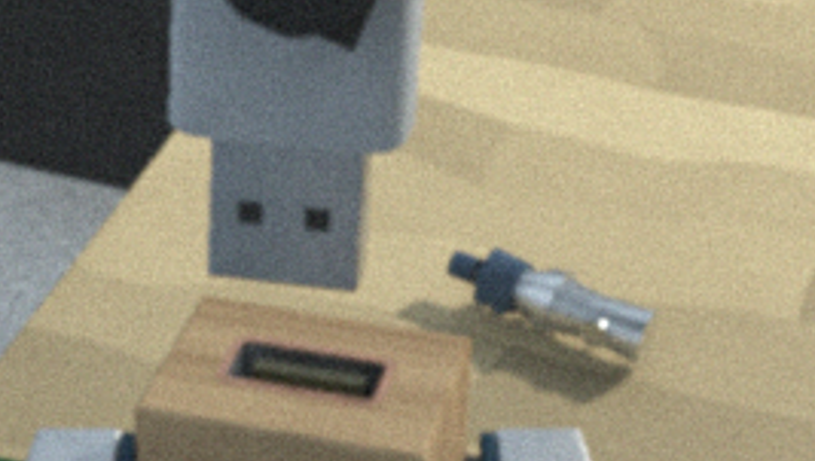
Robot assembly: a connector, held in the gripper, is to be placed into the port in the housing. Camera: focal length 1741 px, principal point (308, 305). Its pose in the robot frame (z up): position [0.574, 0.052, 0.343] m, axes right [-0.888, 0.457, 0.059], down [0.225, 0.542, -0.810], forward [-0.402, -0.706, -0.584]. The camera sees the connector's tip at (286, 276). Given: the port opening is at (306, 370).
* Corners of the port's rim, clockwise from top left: (243, 340), (388, 364), (372, 401), (224, 376)
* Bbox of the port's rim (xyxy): [224, 340, 388, 401]
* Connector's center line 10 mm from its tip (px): (292, 154)
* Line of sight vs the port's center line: 53°
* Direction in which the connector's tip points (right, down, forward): [-0.05, 0.93, 0.36]
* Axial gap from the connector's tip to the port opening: 0.010 m
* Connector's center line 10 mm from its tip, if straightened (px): (283, 167)
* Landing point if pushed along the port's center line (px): (289, 379)
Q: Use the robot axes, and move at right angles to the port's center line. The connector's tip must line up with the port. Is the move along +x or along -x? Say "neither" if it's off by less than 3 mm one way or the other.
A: neither
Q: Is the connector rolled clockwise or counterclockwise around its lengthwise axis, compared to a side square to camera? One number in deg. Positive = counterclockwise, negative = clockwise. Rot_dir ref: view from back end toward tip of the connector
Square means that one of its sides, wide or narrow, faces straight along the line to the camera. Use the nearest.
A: -10
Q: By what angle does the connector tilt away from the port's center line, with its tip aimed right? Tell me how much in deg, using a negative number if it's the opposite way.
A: -4
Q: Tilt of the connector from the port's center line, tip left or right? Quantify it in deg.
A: 4° left
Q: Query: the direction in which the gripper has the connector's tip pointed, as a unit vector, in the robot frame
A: [0.11, 0.23, -0.97]
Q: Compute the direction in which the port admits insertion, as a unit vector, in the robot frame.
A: [-0.06, 0.05, -1.00]
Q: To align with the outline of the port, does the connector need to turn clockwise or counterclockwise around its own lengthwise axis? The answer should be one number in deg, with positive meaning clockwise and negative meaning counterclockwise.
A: 6
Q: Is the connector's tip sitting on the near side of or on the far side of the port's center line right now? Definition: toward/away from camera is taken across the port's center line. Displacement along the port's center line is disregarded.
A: Near side
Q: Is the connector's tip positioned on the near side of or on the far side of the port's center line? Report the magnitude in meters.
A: 0.001 m to the near side
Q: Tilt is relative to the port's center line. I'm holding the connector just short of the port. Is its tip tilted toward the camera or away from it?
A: Toward the camera.
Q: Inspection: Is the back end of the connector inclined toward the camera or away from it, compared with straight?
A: The back end is inclined 14° away from the camera.
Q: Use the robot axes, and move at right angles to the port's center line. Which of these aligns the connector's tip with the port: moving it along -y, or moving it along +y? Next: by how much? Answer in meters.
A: 0.000 m
